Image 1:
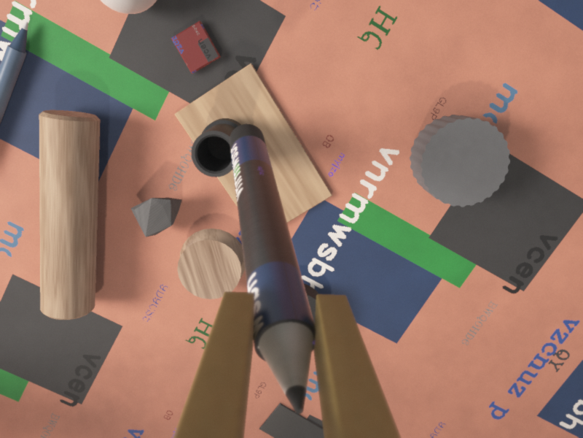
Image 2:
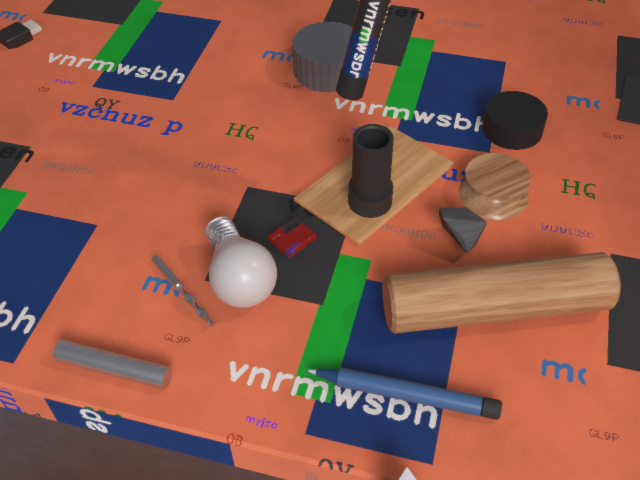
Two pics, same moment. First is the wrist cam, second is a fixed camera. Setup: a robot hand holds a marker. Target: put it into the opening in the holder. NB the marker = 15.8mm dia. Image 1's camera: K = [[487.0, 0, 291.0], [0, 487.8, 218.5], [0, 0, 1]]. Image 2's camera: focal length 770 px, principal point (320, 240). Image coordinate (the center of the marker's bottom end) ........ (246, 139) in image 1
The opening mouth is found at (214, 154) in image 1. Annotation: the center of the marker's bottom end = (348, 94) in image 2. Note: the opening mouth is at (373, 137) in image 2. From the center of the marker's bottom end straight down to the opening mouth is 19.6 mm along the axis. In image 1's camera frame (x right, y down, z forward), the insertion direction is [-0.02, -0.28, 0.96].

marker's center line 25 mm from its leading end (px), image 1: (251, 163)

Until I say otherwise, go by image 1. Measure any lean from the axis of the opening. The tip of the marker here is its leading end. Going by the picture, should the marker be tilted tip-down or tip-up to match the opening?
tip-down

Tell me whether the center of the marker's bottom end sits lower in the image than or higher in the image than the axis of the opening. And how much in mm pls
higher, 10 mm

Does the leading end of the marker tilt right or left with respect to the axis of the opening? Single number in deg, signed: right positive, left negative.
-7.7

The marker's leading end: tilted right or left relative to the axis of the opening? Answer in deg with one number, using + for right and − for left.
-7.7
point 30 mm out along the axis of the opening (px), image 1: (205, 164)
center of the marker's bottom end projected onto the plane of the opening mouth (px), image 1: (249, 134)
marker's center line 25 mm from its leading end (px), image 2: (360, 53)
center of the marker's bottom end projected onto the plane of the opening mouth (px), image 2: (348, 120)

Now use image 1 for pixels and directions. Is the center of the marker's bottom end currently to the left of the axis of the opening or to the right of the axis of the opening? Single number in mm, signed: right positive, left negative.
18
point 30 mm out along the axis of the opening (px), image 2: (375, 95)

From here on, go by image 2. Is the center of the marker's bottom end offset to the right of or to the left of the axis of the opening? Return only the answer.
left
